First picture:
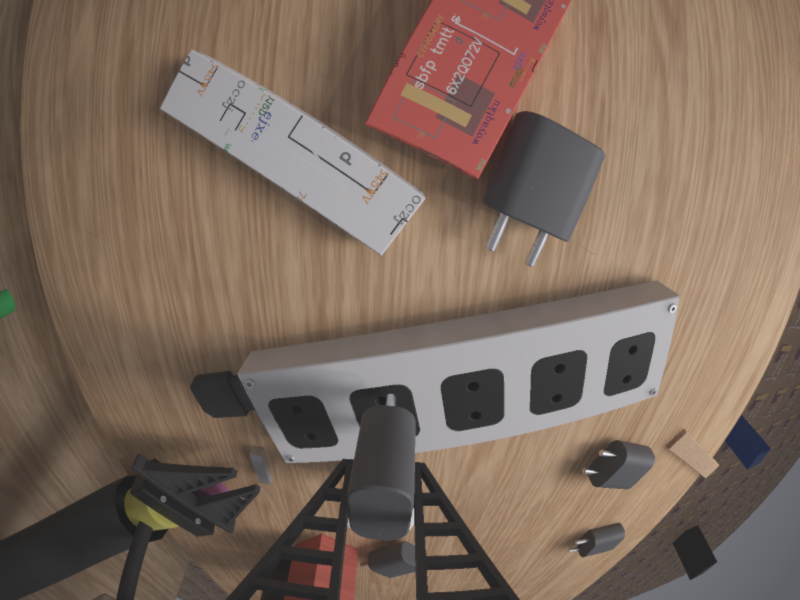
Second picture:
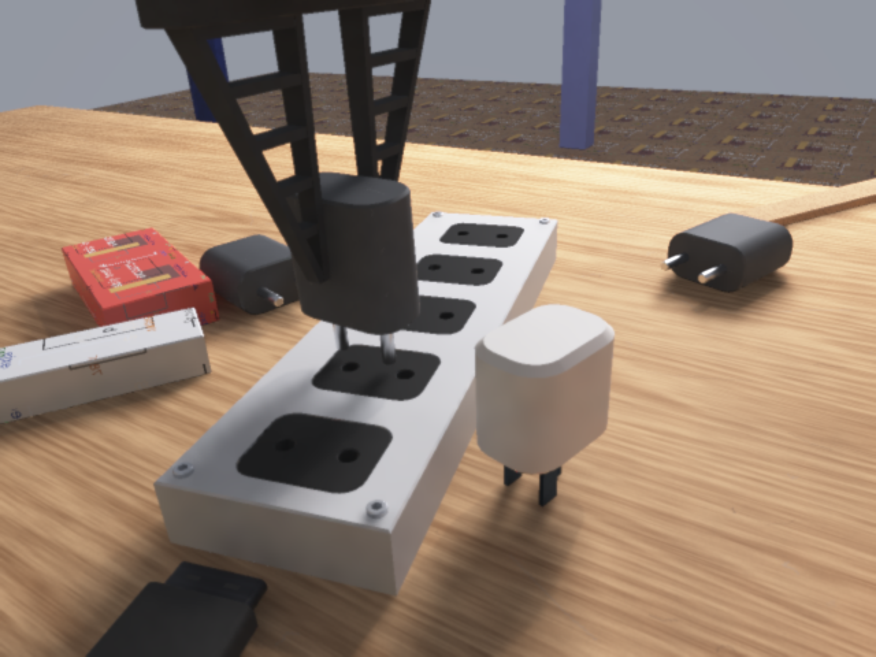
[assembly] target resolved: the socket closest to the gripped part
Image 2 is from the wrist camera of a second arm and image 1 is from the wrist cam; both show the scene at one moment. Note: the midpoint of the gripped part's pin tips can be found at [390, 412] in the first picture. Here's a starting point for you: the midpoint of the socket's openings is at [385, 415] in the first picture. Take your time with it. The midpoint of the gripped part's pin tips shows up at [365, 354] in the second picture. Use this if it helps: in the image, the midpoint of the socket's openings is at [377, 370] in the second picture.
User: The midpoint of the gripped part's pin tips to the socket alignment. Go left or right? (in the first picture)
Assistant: Left
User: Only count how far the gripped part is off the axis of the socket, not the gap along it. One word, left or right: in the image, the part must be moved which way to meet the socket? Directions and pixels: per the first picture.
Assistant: left
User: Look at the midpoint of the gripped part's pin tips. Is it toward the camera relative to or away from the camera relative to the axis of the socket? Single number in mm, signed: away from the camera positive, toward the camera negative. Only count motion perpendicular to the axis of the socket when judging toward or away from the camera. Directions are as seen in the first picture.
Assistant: -5.7
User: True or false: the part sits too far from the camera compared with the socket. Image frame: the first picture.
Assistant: False
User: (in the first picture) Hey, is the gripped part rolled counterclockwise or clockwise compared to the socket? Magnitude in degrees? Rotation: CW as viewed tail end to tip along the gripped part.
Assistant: Clockwise, 14 deg
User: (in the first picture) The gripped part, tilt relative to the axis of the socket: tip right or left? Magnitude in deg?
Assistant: Right, 3 deg
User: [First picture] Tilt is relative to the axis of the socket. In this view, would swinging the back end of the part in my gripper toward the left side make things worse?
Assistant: Yes
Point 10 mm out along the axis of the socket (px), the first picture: [385, 430]
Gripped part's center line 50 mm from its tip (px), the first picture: [380, 503]
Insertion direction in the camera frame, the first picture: [0.00, -0.42, 0.91]
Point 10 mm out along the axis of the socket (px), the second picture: [374, 343]
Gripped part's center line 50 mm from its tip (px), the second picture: [346, 208]
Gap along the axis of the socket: 3.2 mm
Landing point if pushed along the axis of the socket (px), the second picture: [366, 363]
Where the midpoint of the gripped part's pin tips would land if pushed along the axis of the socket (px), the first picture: [390, 407]
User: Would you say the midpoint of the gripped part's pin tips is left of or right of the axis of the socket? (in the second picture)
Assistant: Left
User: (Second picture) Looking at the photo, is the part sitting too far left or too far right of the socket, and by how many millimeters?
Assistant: Too far left, 3.1 mm
